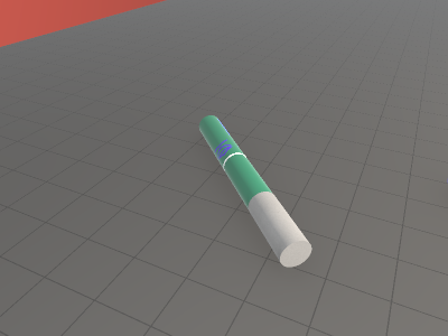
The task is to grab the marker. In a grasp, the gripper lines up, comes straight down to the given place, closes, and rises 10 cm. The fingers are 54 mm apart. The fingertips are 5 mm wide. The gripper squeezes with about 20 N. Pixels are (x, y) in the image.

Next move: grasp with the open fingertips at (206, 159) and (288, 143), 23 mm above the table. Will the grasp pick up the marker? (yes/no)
no
